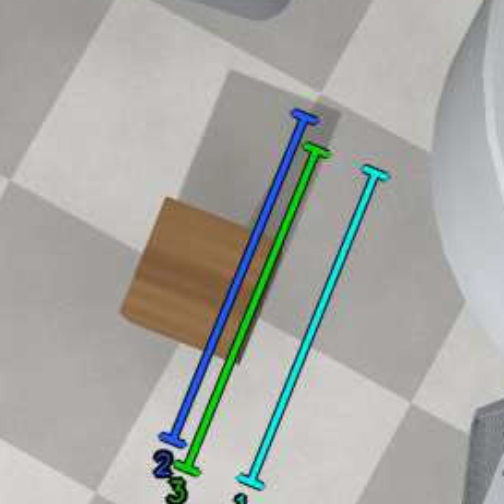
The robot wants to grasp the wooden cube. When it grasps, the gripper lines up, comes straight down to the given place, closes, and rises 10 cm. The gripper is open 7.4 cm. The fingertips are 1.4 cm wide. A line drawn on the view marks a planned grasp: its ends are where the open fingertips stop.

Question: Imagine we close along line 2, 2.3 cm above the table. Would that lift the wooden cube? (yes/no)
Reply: yes
